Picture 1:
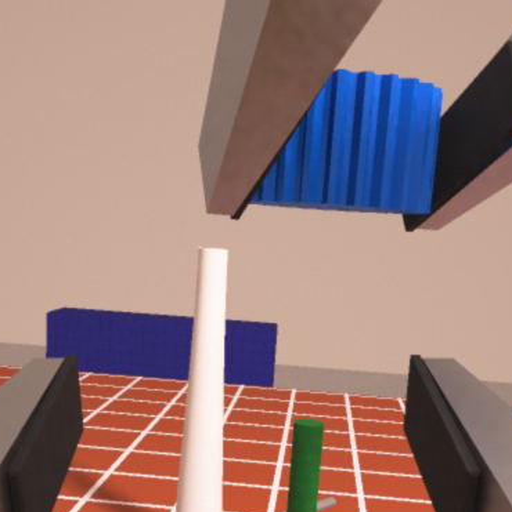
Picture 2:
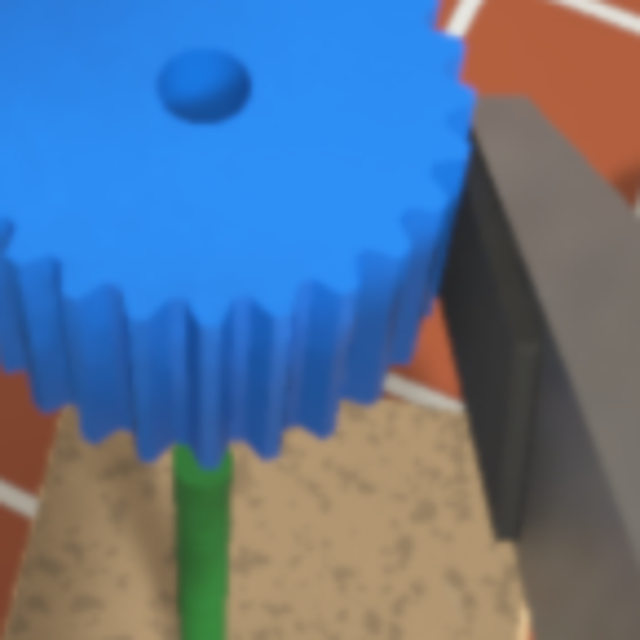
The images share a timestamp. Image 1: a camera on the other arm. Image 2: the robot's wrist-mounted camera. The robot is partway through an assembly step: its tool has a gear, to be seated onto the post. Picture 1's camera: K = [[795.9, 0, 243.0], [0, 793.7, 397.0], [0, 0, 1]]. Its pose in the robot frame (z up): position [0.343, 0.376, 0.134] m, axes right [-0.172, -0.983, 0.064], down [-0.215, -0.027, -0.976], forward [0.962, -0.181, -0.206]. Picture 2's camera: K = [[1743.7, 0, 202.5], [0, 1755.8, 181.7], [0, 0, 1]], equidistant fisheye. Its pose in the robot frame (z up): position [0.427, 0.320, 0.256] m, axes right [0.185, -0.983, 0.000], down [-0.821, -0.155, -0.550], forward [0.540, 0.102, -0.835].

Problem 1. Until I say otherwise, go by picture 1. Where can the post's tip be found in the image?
[309, 422]

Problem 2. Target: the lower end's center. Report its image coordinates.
[332, 207]

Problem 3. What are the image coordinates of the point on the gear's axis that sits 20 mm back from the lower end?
[341, 98]

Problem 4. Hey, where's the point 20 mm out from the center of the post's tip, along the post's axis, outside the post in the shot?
[317, 326]

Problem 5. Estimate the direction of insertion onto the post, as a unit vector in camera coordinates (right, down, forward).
[-0.06, 0.98, 0.21]

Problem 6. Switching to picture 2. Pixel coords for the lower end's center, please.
[204, 251]

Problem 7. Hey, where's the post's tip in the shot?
[202, 458]

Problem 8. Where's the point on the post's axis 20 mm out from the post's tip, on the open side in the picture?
[202, 367]

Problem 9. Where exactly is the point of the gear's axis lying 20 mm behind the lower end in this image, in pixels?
[204, 100]

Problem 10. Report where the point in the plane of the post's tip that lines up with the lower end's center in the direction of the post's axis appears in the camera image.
[203, 475]

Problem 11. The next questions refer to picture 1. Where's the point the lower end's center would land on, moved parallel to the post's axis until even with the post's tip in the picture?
[313, 424]

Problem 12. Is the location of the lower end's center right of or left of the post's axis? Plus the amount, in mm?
right, 1 mm

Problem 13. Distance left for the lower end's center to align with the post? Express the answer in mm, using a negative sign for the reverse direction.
1

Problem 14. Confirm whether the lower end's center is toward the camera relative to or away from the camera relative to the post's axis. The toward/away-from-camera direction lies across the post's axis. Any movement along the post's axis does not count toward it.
toward

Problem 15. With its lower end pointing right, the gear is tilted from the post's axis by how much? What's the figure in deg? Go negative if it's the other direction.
0

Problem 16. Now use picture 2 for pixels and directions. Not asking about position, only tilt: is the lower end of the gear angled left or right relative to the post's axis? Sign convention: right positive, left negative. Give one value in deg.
0
